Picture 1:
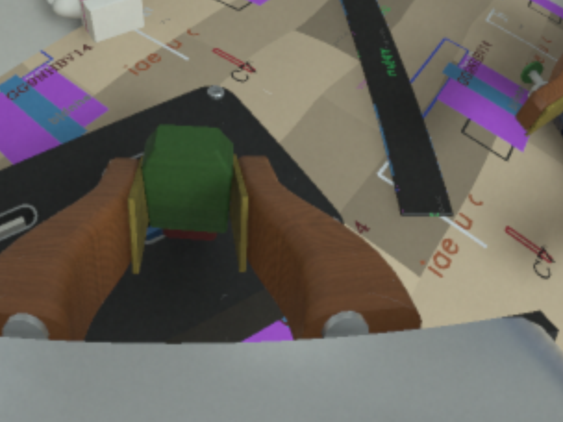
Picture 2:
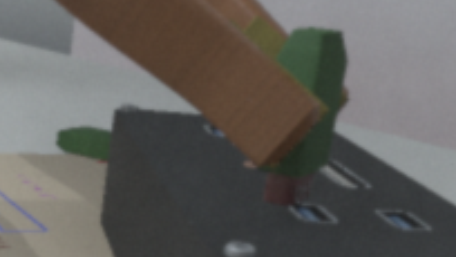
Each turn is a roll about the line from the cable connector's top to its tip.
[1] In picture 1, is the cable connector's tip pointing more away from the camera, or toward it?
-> away
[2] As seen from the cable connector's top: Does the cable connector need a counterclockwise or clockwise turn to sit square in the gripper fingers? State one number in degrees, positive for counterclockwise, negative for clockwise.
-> 6
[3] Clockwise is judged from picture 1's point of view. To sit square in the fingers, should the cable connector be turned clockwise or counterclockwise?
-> counterclockwise
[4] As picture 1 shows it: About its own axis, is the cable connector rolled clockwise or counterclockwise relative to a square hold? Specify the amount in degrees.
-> 6° clockwise
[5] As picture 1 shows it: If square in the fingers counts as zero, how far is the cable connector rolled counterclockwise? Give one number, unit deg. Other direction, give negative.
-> -6
